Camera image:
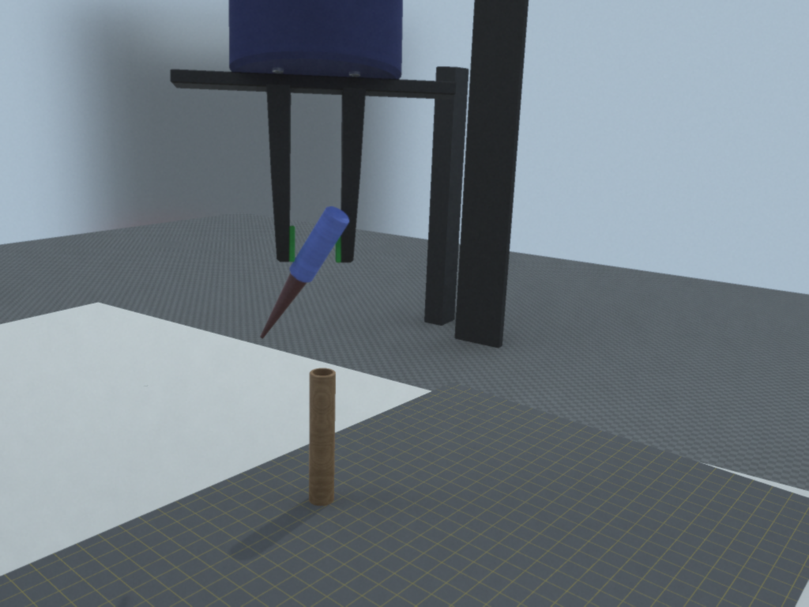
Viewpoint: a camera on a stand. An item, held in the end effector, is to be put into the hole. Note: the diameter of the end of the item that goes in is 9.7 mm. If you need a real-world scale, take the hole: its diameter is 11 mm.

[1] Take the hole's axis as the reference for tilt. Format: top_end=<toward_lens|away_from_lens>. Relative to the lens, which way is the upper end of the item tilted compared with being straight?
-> top_end=toward_lens
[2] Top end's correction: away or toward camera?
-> away
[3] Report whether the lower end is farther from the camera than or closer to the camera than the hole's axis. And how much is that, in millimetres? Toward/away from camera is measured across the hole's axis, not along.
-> closer, 12.0 mm
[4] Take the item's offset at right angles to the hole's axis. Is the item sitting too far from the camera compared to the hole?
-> No
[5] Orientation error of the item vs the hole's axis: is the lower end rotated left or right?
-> left
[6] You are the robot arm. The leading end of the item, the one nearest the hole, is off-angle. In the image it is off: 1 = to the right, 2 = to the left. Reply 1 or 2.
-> 2
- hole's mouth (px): [322, 372]
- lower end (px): [261, 337]
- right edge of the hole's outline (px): [333, 372]
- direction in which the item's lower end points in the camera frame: [-0.53, 0.75, 0.39]
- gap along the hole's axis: 23.6 mm
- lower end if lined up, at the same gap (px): [323, 329]
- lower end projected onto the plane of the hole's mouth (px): [262, 381]
